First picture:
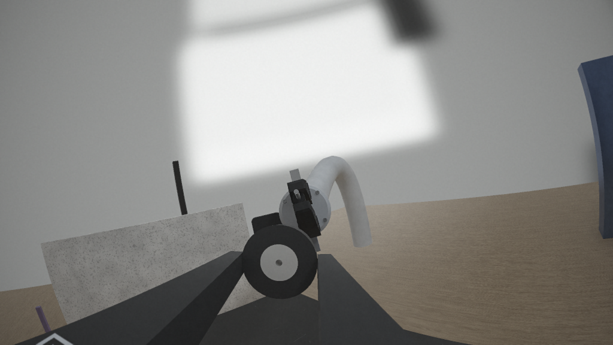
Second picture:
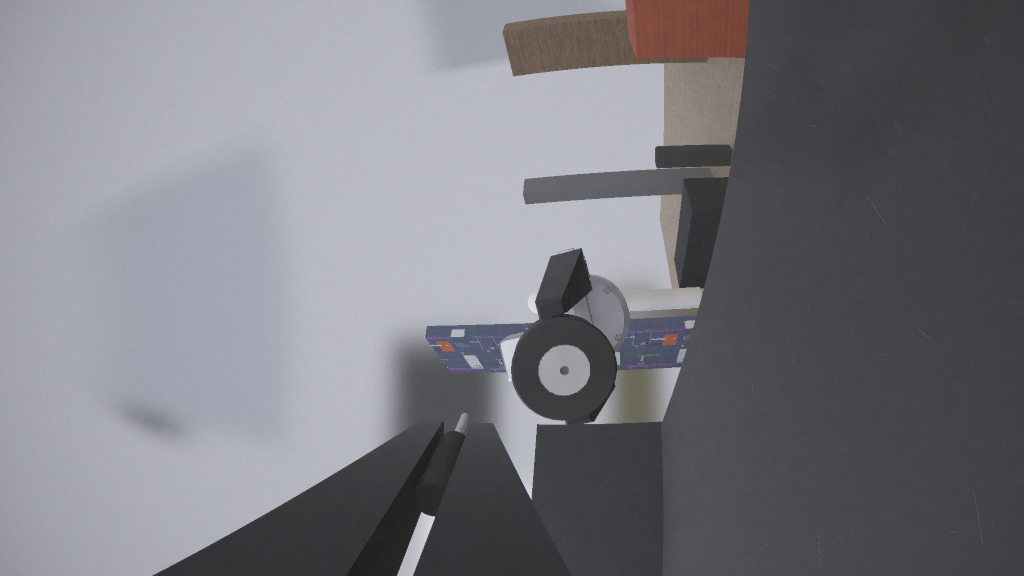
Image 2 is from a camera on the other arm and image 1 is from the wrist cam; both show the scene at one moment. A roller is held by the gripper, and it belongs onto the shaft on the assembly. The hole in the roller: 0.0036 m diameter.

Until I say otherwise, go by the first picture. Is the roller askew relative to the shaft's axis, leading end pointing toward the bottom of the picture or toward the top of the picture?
up
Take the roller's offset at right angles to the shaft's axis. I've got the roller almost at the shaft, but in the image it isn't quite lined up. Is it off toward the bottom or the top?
bottom
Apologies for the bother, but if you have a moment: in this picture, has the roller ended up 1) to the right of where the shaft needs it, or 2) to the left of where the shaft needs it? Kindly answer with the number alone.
2
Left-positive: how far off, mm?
7.5 mm
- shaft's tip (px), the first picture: [296, 191]
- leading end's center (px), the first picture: [282, 257]
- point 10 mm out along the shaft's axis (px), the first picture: [295, 189]
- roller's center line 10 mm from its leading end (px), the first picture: [280, 260]
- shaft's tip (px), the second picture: [464, 416]
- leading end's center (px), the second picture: [564, 370]
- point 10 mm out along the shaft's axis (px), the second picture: [467, 409]
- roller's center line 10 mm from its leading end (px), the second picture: [562, 365]
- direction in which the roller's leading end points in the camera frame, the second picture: [-0.06, 0.02, -1.00]
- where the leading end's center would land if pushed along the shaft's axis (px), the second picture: [565, 372]
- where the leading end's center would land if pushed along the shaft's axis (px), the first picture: [283, 257]
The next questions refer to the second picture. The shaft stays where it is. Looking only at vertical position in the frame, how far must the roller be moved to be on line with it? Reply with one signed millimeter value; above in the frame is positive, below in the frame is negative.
-17.1 mm
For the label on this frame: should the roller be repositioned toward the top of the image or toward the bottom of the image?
Bottom
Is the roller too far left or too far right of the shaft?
right
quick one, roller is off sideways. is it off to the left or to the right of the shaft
to the right
